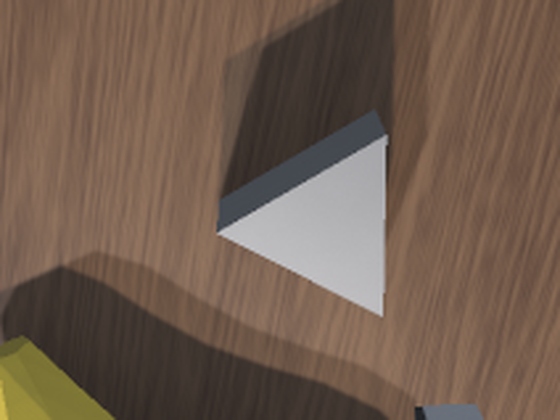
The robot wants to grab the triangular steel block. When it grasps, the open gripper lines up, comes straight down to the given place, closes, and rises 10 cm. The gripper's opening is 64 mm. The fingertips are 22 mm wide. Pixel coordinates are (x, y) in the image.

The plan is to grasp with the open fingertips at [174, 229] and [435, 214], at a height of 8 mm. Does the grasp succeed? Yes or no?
Yes
